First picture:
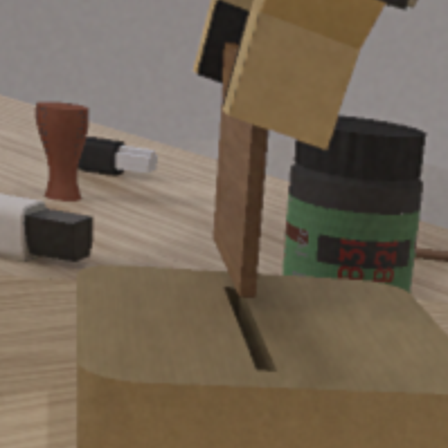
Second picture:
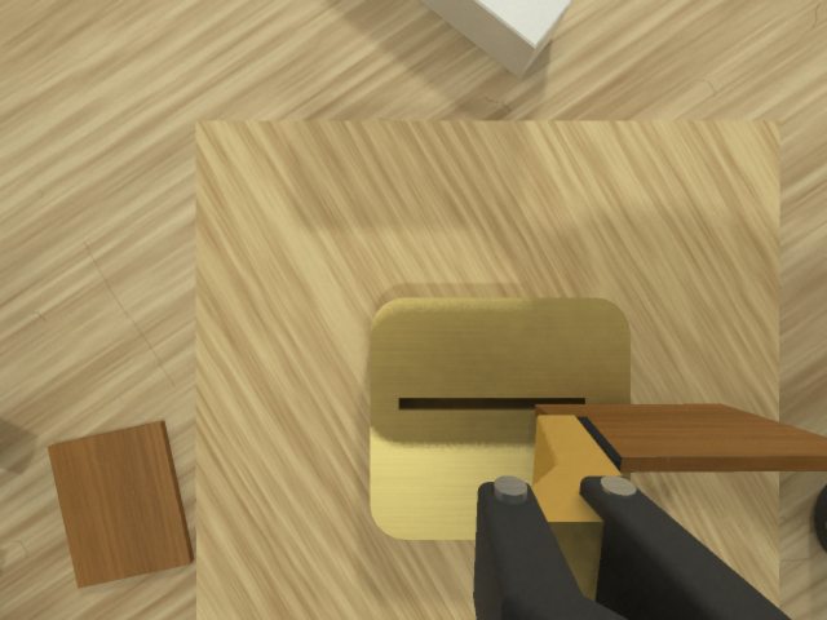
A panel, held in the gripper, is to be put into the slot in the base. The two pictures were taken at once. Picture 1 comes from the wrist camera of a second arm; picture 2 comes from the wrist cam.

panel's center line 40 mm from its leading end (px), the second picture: [737, 460]
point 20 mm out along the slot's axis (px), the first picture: [254, 213]
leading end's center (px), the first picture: [232, 266]
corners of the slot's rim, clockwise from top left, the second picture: [398, 397], [585, 397], [585, 410], [398, 410]
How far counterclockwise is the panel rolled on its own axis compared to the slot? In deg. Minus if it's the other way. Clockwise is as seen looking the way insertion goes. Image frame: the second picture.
0
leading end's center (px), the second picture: [628, 409]
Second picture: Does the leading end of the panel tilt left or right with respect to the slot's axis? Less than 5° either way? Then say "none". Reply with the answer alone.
none
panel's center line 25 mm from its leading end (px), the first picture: [241, 141]
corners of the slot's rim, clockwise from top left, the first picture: [223, 286], [240, 287], [277, 371], [256, 370]
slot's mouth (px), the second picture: [491, 404]
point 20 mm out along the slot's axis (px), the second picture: [508, 422]
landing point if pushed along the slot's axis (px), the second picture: [625, 408]
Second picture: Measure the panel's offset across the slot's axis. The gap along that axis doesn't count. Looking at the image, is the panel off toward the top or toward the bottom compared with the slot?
It's off toward the bottom of the image.
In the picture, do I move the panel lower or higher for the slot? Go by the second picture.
Move it higher in the picture.
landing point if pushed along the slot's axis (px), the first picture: [231, 273]
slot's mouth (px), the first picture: [247, 325]
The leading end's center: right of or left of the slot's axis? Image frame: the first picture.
left
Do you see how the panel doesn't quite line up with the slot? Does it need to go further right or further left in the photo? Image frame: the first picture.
It needs to go further right.
